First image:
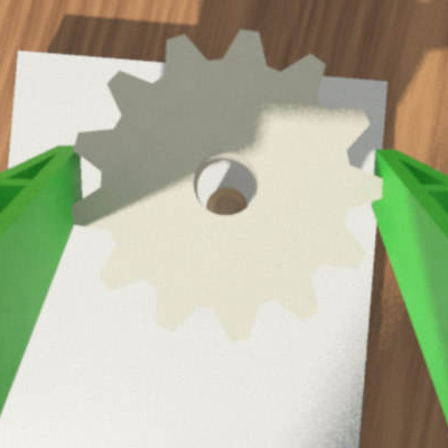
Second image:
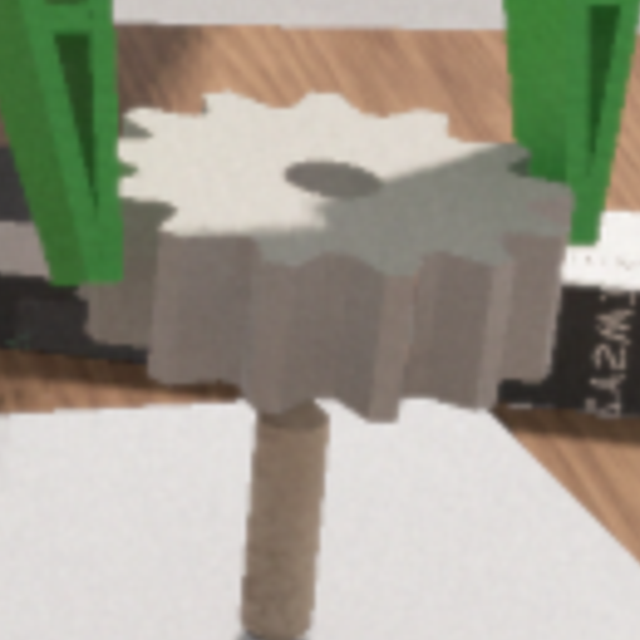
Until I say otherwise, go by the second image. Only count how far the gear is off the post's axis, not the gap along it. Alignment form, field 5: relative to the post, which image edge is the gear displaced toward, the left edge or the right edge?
Right edge
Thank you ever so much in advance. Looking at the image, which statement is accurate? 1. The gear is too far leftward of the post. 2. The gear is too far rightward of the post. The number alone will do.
2
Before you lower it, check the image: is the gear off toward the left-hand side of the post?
No
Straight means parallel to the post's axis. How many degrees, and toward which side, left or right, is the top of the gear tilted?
2 degrees, right
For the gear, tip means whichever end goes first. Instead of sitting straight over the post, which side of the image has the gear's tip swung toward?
Left
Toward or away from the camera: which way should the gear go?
Away from the camera
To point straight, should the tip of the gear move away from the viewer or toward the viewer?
toward
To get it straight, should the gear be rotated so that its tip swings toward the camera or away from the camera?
Toward the camera
